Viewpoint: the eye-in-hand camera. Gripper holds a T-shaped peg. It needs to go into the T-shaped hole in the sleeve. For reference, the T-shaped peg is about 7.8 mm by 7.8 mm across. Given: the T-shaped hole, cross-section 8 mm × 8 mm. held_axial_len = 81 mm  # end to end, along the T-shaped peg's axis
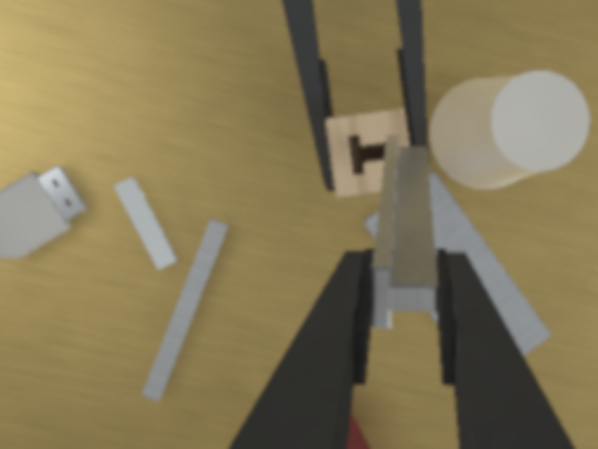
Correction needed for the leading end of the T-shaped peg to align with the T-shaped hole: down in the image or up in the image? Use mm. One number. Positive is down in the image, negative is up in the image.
-0.3
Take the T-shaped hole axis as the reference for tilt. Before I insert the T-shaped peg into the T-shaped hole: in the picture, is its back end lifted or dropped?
Dropped
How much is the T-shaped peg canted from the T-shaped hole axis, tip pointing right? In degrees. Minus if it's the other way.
-0.3
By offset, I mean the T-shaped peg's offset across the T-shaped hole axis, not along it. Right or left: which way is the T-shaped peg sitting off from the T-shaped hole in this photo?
right
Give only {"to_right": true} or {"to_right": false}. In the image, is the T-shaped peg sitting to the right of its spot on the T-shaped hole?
{"to_right": true}
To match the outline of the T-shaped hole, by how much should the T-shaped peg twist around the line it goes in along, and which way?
Anticlockwise, 8.5°.
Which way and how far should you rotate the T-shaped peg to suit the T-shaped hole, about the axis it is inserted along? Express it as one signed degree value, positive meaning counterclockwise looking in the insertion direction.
+8.5°
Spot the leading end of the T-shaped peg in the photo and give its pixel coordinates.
[406, 154]
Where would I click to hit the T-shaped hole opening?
[370, 153]
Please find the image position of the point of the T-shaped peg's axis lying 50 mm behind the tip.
[405, 226]
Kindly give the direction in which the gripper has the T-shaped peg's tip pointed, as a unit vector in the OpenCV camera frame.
[0.00, -0.29, 0.96]
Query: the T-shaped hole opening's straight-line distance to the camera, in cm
20.5 cm
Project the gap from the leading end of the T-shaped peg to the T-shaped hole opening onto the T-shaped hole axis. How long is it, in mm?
Hard to tell when looking along the axis: probably 2 to 23 mm. A look from the side would settle it.
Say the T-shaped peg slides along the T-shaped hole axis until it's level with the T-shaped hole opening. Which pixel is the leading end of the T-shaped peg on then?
[407, 154]
